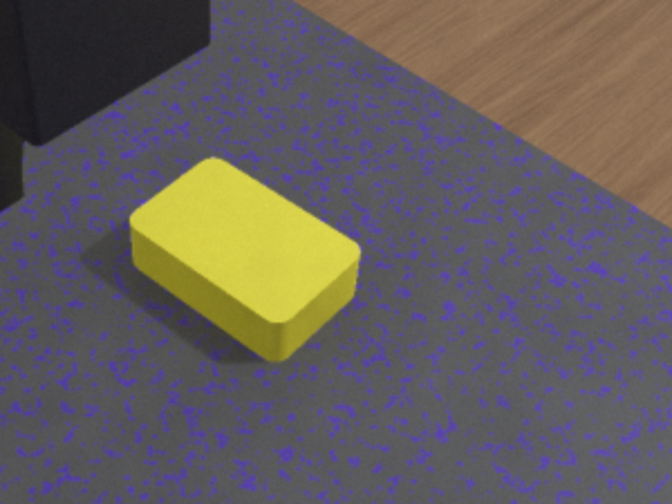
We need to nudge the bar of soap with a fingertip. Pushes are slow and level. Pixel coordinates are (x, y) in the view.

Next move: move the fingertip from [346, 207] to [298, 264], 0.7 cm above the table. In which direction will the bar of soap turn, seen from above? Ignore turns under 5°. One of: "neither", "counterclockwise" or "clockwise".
clockwise
